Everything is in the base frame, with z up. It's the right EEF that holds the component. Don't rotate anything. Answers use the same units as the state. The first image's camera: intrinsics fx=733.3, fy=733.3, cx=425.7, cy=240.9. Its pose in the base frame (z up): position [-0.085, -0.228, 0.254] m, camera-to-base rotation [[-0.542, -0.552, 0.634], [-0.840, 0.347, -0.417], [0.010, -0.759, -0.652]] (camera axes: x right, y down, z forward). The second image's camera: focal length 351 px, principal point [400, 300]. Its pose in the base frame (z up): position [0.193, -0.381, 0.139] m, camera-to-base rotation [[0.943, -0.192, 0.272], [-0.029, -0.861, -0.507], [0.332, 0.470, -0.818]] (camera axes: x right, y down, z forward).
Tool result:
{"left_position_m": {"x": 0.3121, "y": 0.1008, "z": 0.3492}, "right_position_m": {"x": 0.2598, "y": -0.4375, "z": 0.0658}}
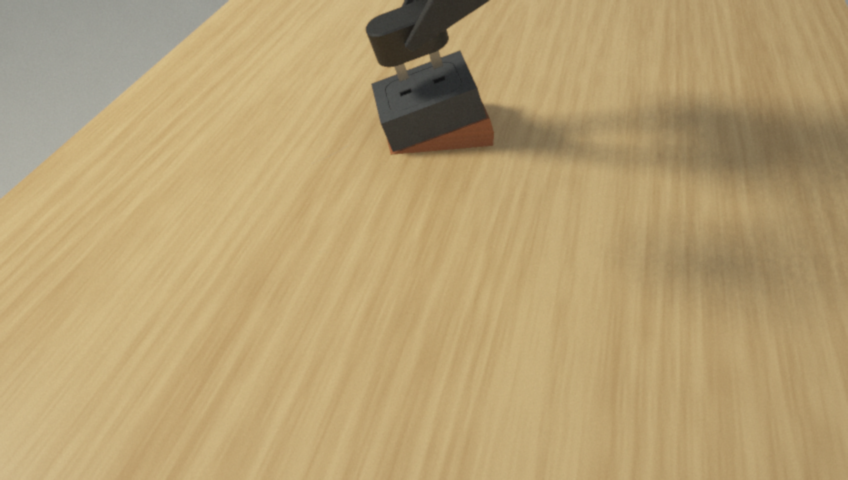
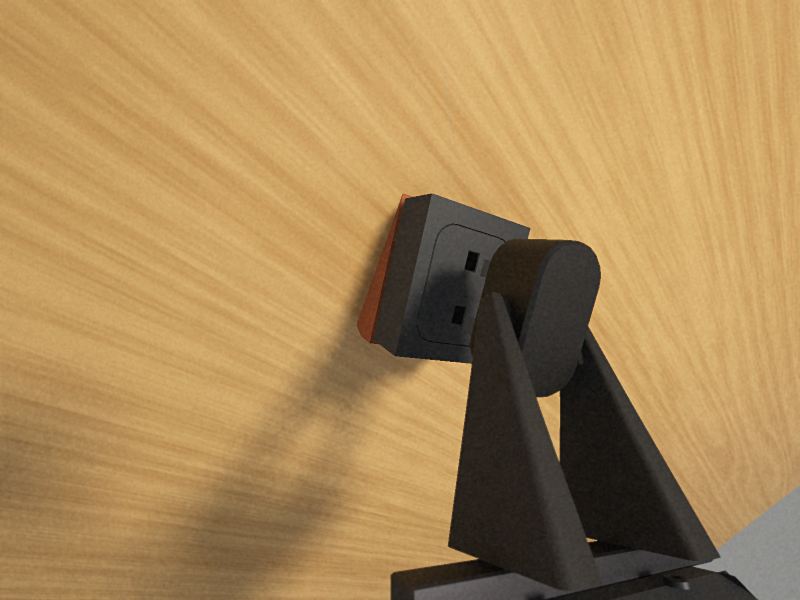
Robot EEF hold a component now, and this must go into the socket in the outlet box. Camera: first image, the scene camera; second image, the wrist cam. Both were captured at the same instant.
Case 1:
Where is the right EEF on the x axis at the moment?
0.2598
